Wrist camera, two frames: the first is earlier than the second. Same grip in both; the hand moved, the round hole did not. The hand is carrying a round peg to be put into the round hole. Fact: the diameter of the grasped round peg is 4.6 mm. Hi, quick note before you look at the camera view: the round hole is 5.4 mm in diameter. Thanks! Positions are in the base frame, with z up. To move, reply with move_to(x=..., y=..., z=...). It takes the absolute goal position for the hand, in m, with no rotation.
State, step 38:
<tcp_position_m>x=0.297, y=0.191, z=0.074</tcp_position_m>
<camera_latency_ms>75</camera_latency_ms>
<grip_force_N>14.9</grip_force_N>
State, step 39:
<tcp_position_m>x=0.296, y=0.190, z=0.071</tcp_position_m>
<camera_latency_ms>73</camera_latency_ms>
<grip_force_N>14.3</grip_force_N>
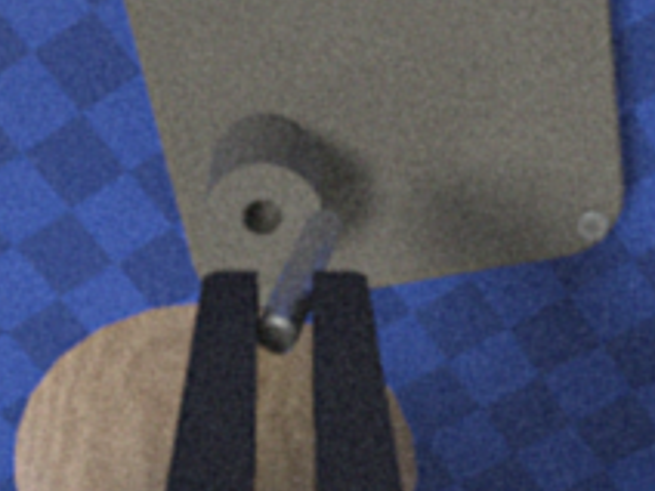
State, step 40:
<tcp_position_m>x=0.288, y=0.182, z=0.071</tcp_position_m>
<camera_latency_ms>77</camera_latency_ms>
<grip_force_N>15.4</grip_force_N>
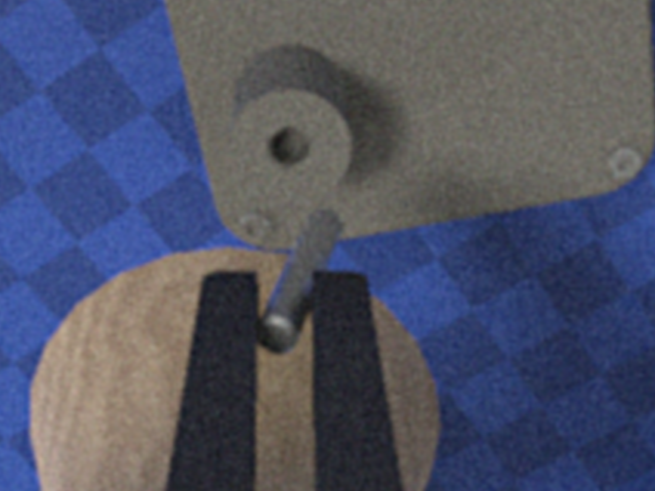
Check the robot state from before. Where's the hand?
x=0.288, y=0.182, z=0.071
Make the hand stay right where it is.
move_to(x=0.288, y=0.182, z=0.071)
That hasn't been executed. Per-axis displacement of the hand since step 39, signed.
x=-0.008, y=-0.008, z=0.000
